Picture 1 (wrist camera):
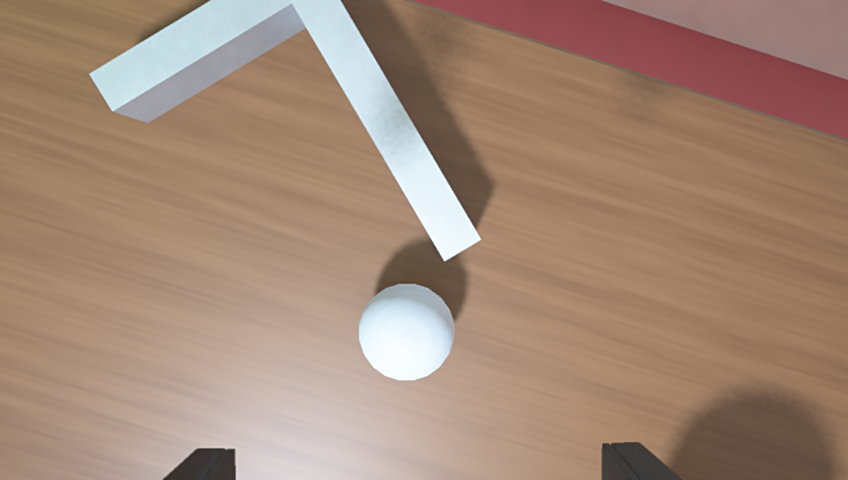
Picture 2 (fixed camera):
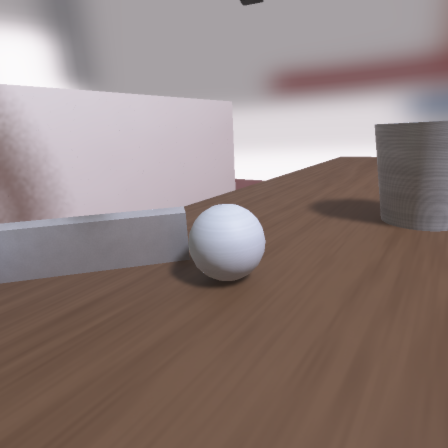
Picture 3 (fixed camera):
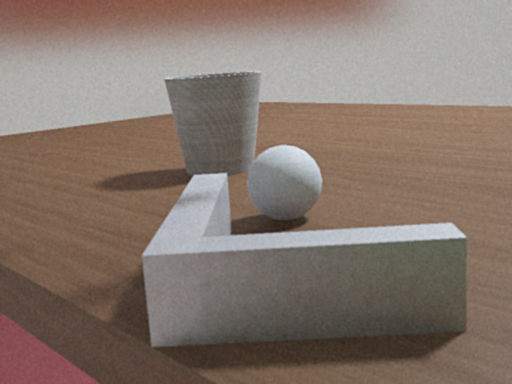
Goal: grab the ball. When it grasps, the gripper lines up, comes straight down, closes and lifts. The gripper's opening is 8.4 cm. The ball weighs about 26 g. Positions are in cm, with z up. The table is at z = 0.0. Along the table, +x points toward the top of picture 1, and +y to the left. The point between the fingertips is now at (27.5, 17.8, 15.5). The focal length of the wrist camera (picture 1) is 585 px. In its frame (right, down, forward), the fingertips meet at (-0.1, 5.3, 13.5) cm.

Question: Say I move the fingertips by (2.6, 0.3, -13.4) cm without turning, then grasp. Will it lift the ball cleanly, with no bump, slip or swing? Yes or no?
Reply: No

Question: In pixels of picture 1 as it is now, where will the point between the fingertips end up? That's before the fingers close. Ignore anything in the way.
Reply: (411, 286)

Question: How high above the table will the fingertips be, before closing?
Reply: 2.1 cm

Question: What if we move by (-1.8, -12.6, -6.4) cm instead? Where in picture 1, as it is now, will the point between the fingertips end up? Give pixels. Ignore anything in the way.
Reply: (784, 437)

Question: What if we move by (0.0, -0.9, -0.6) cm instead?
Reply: (456, 461)

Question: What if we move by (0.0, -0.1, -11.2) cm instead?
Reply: (421, 353)

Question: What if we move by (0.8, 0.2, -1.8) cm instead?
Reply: (411, 413)
